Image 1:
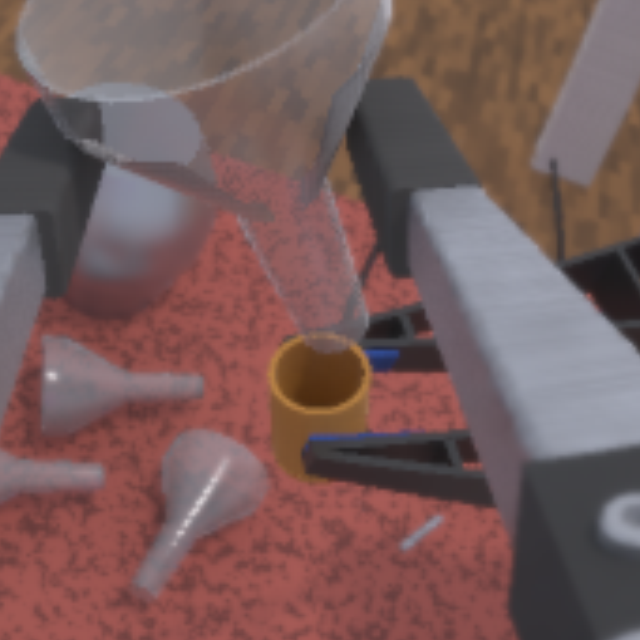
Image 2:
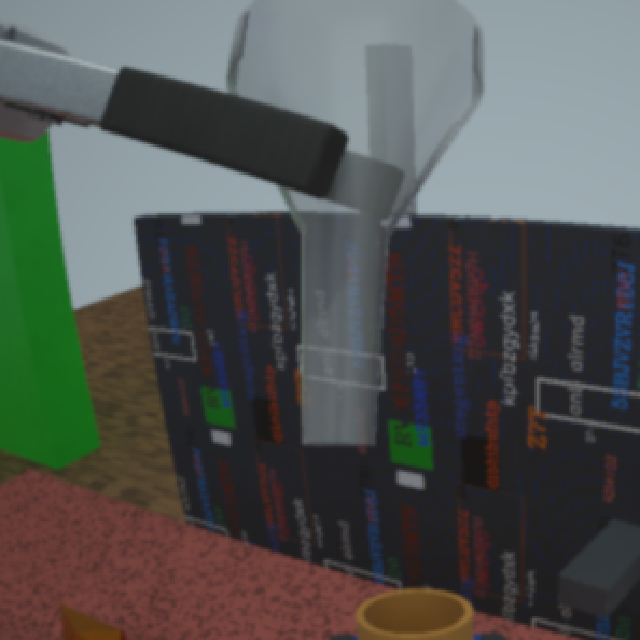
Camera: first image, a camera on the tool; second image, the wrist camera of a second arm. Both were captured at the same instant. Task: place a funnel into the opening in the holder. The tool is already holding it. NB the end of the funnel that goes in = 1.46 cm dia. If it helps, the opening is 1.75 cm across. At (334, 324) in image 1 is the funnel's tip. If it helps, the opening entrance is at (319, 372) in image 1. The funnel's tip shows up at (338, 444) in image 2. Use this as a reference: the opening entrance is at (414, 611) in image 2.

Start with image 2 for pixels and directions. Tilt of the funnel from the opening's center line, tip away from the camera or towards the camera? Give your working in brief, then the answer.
If it were straight, the funnel would be seen about 78° from end-on
It's seen about 93° from end-on
Its rear end leans 93 - 78 = 15° away from the camera, so its tip points towards the camera
Answer: towards
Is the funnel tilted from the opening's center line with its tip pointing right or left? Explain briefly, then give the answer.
Tip at (338, 444)
50 mm back along its center line: (350, 154)
If it were straight, that would be at (330, 131)
The difference has a component of 17.6 px right
At about 6.07 px/mm, that's 17.6 / 6.07 = 2.9 mm
Its rear end leans asin(2.9 / 50) = 3° that way, so its tip points left
Answer: left
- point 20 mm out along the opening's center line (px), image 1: (320, 309)
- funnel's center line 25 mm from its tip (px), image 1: (294, 228)
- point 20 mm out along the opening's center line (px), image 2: (409, 499)
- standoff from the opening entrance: 29.3 mm
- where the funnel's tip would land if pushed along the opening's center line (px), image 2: (350, 612)
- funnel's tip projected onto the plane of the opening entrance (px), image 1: (332, 418)
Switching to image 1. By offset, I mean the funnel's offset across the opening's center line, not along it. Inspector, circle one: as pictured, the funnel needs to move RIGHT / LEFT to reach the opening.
Left
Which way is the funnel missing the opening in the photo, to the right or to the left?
It's missing it to the right.
